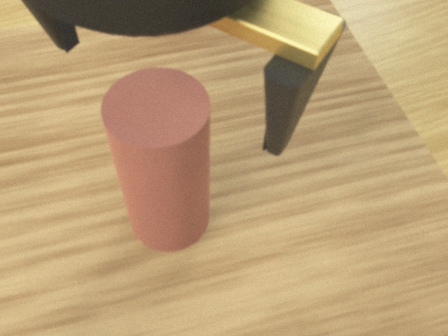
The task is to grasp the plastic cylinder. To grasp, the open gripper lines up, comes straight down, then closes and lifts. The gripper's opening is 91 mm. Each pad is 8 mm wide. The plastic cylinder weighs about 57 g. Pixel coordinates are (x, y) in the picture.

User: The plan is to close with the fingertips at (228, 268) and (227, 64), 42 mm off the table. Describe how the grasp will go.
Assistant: A finger catches its edge, and pushes it aside.
